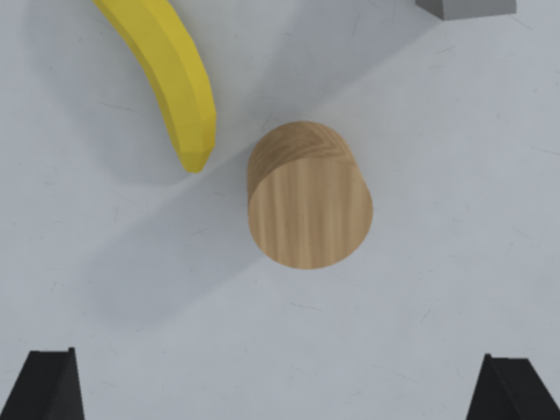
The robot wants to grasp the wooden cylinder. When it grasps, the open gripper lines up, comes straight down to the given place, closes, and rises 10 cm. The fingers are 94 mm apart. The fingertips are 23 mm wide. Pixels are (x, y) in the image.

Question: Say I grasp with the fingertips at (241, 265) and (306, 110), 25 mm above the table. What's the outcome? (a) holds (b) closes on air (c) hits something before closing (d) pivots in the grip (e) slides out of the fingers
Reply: a
